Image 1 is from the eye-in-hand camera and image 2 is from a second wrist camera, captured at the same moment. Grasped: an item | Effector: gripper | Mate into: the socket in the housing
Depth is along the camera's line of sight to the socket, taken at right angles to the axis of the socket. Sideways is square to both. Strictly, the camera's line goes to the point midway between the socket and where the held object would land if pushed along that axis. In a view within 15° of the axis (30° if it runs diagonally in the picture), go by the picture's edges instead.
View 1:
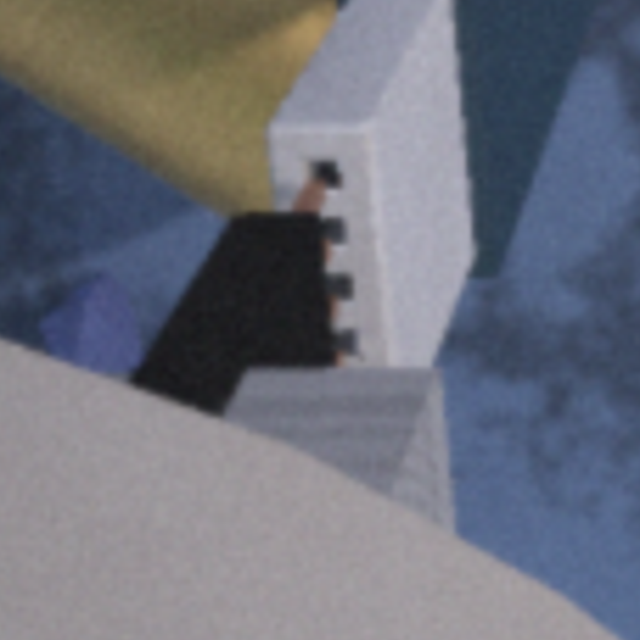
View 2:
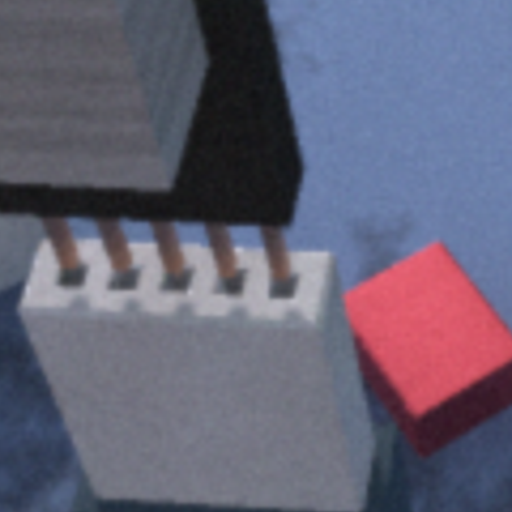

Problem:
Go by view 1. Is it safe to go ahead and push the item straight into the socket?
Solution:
Yes. It's lined up and straight, so push it straight in.
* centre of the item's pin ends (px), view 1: x=329, y=303
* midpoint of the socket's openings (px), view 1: x=334, y=289
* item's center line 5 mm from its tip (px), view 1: x=308, y=344
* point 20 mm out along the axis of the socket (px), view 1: x=244, y=472
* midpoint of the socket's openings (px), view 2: x=177, y=279
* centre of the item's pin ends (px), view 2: x=175, y=267
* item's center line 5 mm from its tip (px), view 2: x=160, y=221
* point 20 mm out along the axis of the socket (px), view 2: x=116, y=81
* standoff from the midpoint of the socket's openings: 1 mm
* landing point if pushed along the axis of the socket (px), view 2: x=179, y=280
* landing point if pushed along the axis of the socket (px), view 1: x=334, y=292
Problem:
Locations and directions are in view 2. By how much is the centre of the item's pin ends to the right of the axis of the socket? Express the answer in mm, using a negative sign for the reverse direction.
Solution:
0
